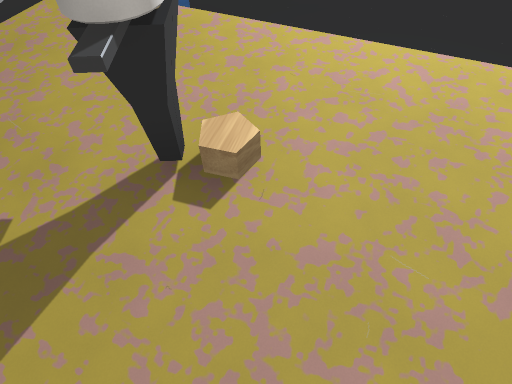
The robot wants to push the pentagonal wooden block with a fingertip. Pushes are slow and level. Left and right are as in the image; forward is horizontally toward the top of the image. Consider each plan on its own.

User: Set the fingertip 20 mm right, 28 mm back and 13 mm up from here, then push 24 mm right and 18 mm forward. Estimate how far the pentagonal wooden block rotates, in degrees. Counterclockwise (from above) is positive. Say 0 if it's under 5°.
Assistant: 26

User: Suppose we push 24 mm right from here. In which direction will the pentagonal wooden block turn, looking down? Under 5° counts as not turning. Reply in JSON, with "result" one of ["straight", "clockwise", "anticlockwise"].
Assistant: {"result": "straight"}

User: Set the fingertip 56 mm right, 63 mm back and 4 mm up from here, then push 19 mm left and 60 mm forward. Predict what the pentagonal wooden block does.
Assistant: It slides along with almost no turn.
